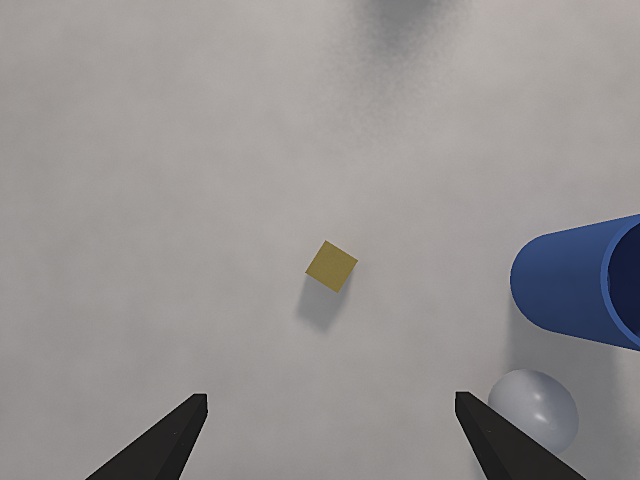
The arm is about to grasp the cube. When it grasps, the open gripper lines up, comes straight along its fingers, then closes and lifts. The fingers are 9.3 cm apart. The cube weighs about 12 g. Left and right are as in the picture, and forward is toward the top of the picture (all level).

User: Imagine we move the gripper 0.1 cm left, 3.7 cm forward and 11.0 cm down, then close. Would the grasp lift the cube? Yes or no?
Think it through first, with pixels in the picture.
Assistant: Open fingertips: (256, 294) and (401, 292)
Their height above the table: 1.5 cm
Way in: clear.
The fingers overlap it by 0.9 cm from their tips.
They meet a corner or a slope.
That's too steep for friction to hold.
Answer: No

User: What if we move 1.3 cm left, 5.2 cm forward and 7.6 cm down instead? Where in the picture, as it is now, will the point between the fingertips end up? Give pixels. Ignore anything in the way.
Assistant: (307, 269)

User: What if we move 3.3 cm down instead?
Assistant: (330, 382)
